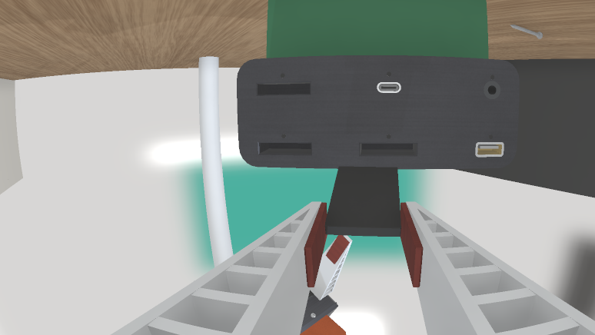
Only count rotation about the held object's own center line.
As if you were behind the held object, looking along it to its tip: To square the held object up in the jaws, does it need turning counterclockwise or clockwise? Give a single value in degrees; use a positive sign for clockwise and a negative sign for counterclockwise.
+1

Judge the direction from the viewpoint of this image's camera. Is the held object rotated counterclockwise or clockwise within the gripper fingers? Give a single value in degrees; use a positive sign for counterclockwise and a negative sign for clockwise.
+1
